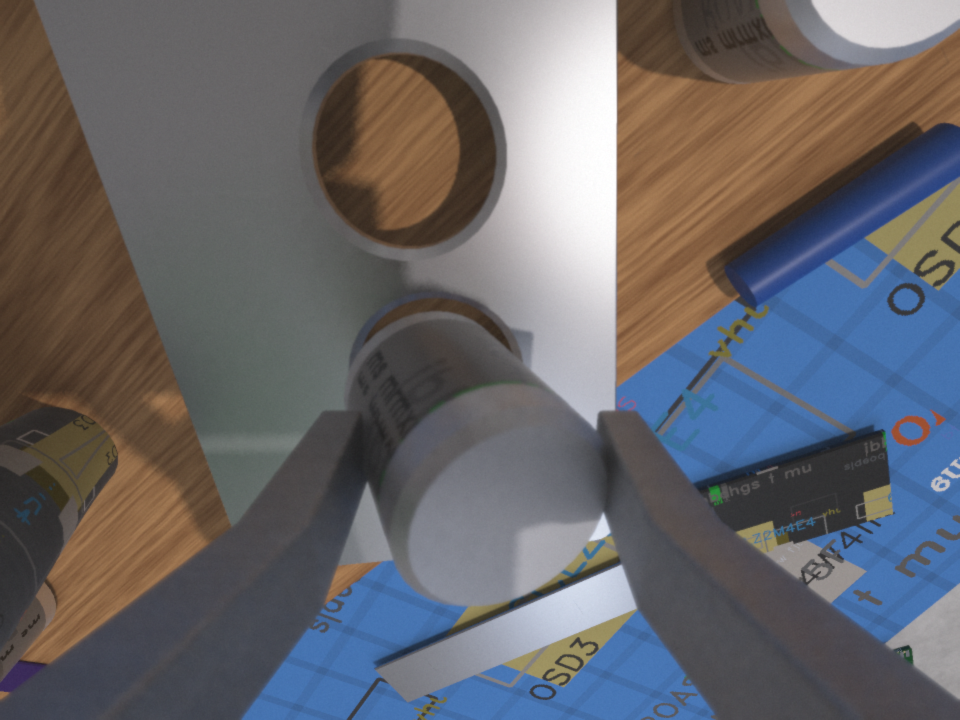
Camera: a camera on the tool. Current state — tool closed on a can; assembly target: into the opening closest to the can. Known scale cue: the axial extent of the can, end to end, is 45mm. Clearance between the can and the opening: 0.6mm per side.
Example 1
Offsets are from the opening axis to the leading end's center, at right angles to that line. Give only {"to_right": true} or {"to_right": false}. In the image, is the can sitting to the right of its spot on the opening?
{"to_right": false}
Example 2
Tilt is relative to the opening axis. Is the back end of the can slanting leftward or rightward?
It slants rightward.
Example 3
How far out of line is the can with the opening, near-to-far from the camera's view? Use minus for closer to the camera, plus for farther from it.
-1.5 mm
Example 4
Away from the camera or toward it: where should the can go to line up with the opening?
Away from it
